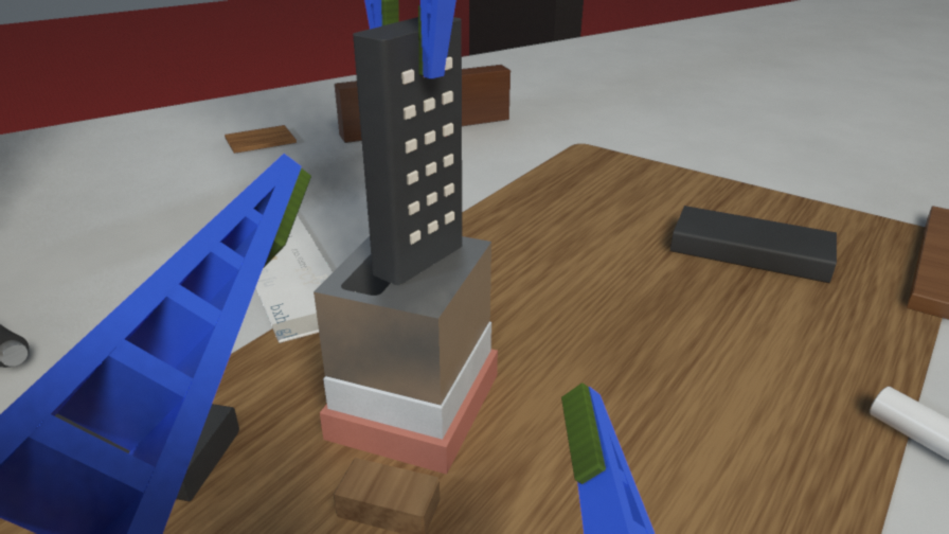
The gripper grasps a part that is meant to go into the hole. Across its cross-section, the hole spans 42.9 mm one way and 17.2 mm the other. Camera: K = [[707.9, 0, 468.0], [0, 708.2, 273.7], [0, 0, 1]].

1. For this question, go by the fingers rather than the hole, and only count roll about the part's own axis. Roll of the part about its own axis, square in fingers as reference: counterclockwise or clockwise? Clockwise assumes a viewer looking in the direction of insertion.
Counterclockwise
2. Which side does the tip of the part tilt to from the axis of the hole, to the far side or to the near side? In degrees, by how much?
0°
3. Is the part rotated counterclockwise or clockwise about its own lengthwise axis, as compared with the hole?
Clockwise
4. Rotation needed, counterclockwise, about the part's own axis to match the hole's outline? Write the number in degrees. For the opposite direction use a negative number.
18
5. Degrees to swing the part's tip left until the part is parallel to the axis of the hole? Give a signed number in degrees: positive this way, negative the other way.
0
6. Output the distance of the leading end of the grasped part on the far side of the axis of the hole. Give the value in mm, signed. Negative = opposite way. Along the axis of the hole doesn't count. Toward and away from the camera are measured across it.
2.2
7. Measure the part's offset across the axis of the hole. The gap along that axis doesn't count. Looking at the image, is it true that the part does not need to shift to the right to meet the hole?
Yes
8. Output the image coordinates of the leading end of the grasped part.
(419, 259)
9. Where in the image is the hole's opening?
(383, 264)
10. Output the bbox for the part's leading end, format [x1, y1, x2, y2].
[370, 235, 464, 286]
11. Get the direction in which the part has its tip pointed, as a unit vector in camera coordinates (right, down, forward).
[0.00, 0.85, 0.52]
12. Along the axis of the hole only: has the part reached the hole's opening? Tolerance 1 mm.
Yes
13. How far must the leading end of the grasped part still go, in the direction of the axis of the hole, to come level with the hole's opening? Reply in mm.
0.3 mm
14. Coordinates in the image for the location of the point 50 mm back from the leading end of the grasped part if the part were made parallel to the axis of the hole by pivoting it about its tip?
(413, 141)
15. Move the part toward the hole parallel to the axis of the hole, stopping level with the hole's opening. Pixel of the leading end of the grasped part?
(419, 260)
